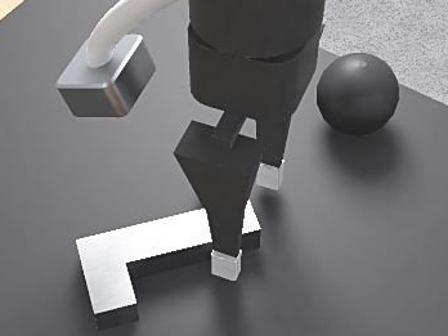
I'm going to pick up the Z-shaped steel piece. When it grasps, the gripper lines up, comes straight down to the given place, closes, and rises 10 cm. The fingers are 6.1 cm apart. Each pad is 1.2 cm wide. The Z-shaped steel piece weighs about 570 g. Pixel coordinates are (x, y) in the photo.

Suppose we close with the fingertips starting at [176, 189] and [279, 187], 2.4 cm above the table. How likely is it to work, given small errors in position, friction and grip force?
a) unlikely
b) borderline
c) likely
a
